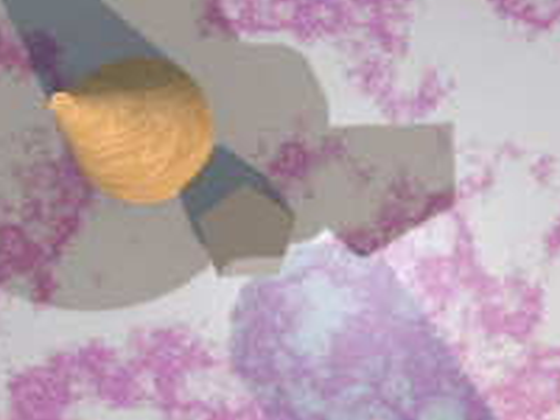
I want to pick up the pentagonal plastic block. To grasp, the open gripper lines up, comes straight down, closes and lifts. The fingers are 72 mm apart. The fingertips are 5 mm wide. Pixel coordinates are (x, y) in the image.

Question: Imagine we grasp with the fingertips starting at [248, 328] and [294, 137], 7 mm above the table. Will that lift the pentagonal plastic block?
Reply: Yes.
